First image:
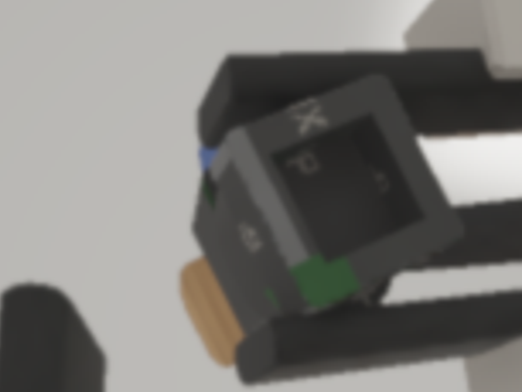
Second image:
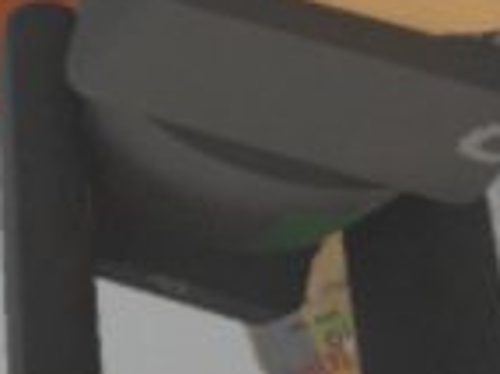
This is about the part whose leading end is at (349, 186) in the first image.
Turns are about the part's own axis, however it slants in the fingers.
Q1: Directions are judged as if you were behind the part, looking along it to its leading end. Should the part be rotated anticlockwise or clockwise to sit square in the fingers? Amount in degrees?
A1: 18.3° anticlockwise
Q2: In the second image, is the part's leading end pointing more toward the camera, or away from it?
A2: Away
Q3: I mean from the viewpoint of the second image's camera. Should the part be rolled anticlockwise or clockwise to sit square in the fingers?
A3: Anticlockwise
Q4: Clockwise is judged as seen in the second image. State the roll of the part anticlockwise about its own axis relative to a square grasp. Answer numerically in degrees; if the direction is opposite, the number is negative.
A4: -18.3
